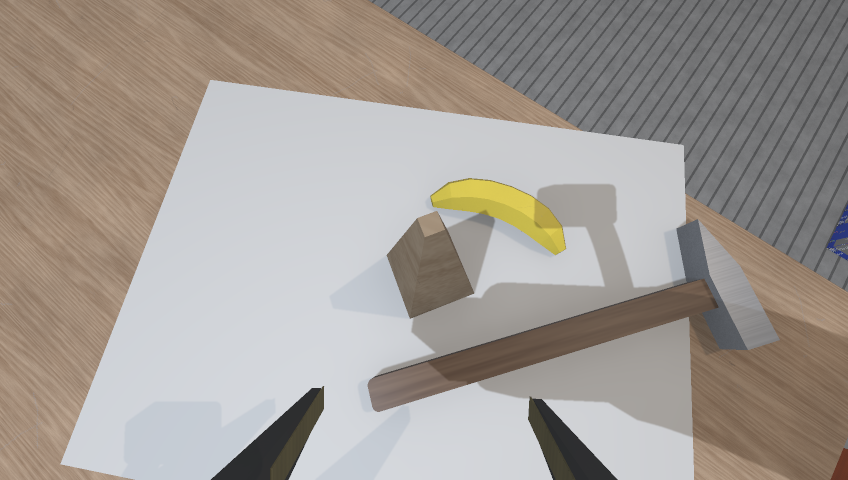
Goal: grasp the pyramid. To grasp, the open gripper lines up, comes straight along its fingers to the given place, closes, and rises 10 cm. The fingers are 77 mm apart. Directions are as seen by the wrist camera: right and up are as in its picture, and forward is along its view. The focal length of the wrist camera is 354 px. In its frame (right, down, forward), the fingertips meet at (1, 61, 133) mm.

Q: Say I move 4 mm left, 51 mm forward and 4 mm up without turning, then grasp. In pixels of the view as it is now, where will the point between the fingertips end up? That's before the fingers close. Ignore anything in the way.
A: (418, 349)

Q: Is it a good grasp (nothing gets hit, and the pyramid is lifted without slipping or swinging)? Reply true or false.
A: false
